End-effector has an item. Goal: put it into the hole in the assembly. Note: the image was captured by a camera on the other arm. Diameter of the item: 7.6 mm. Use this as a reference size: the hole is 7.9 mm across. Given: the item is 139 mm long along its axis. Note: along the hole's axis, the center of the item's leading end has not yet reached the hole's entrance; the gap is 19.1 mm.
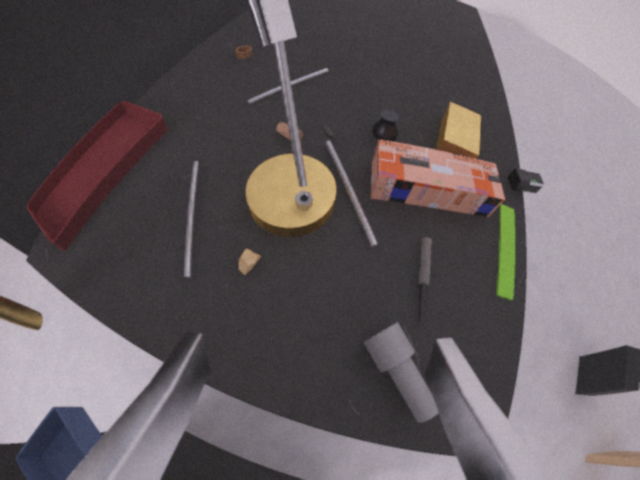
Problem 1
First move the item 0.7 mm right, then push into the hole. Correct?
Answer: No. Swing the item's rear end 8.7° right and 29.1° closer to the camera, pivoting on its tip. Then make that move, and guide it straight in.

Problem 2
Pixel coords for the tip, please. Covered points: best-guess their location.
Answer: (303, 185)

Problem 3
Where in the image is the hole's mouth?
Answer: (304, 197)

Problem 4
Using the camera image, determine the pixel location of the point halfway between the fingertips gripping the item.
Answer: (278, 41)

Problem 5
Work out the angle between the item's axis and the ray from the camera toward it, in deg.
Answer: 65.6°

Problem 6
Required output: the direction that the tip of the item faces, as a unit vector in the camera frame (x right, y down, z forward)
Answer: [0.13, 0.81, 0.57]

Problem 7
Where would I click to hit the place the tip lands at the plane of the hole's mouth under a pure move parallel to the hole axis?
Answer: (303, 197)
